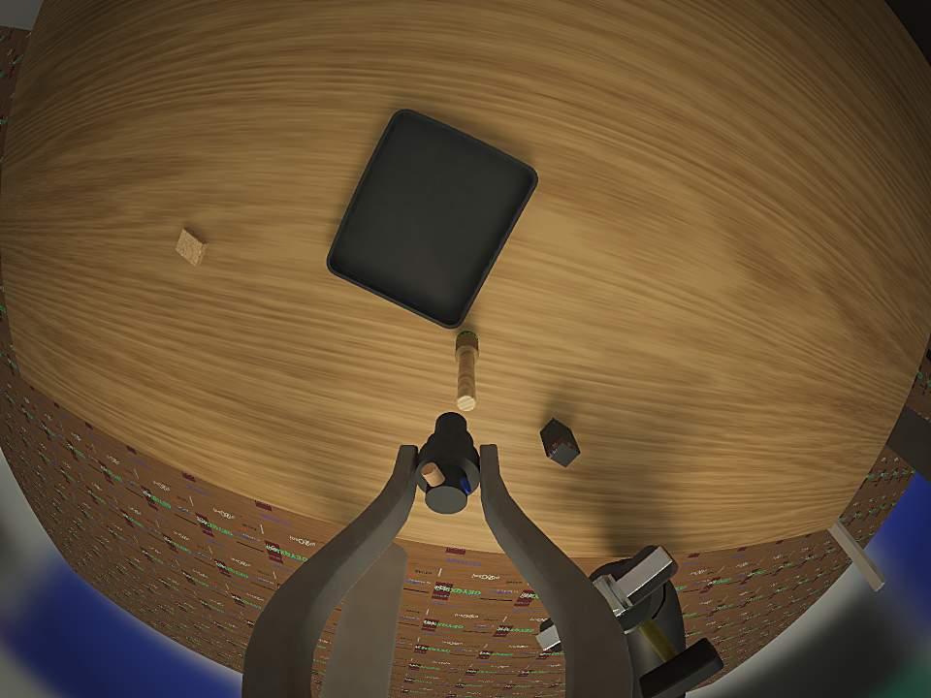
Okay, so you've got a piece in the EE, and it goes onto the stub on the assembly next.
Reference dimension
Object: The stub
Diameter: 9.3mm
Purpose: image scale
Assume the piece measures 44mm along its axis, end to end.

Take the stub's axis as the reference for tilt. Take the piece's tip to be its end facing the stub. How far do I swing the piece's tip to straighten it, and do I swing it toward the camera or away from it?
2.1°, away from the camera
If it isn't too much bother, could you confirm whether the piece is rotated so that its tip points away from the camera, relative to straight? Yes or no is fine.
No
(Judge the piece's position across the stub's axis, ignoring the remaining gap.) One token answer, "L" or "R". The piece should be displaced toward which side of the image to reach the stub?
R
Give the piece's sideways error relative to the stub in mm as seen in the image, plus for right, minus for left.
-6 mm
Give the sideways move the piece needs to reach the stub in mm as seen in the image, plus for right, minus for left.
+6 mm
